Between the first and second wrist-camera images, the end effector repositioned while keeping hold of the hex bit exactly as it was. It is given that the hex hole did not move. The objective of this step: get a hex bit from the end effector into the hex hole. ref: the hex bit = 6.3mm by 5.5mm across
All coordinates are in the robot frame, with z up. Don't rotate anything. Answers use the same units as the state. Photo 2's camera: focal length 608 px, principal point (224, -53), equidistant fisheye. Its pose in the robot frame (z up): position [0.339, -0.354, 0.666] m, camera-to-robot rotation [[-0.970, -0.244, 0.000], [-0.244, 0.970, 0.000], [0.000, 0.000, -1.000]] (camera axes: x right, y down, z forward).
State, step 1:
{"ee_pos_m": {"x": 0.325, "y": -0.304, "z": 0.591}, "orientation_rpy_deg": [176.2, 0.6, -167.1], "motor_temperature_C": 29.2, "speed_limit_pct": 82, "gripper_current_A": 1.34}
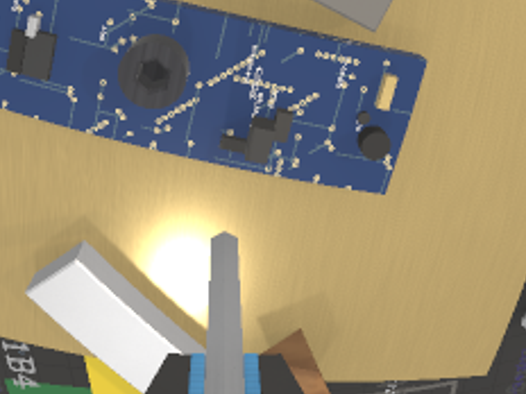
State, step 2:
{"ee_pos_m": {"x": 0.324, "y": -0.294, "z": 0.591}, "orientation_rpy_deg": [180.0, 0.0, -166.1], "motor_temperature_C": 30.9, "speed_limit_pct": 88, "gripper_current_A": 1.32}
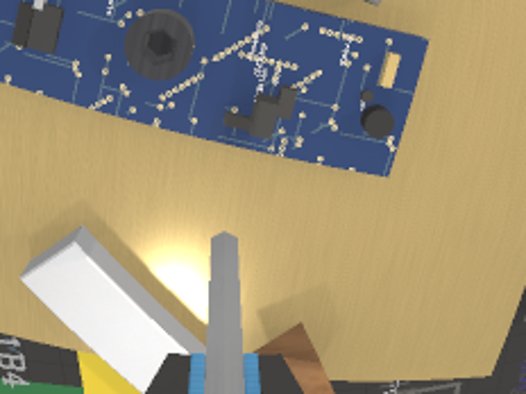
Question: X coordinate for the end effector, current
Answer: 0.324

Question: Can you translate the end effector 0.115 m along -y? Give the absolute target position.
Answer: {"x": 0.324, "y": -0.409, "z": 0.591}

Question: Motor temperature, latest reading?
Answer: 30.9 C

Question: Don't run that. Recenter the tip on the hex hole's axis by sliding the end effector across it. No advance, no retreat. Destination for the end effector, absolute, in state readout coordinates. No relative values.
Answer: {"x": 0.347, "y": -0.330, "z": 0.591}
